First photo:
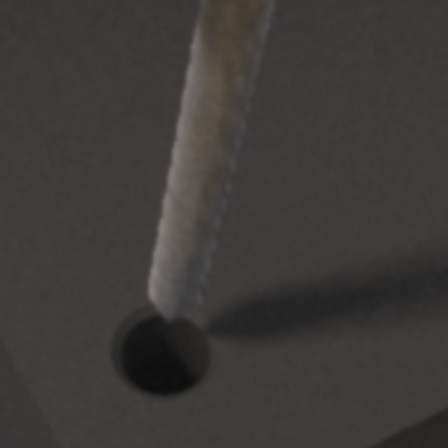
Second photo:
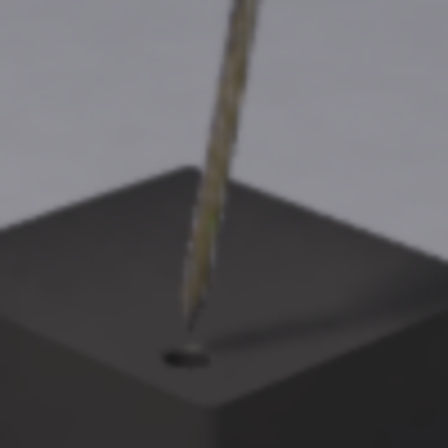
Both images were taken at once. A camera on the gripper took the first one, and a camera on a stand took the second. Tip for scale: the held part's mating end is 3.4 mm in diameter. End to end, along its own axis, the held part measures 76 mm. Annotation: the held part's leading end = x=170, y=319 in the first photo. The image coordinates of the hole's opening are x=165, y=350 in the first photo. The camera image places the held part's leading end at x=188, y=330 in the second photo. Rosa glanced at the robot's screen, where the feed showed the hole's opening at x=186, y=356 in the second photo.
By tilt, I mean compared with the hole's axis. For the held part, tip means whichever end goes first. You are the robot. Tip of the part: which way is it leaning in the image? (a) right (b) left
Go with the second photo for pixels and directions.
b

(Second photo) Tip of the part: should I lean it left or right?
Right.

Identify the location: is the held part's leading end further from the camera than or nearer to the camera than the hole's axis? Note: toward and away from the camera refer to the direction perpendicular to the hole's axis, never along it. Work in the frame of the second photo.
further

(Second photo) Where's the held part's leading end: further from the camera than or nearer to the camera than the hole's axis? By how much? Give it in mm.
further, 1 mm

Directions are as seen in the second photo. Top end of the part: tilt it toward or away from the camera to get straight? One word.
away
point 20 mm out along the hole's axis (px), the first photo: x=161, y=191
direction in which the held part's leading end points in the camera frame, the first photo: [-0.09, 0.43, 0.90]
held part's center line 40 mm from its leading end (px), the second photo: x=241, y=28
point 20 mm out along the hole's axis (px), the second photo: x=193, y=202
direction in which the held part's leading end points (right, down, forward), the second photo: [-0.14, 0.92, 0.37]
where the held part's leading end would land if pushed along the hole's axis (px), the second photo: x=187, y=354
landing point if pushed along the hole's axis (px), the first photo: x=170, y=342

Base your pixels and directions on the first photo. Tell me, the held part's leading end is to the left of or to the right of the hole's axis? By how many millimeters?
0 mm

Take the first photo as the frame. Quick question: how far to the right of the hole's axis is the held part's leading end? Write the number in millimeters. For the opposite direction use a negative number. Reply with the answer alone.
0
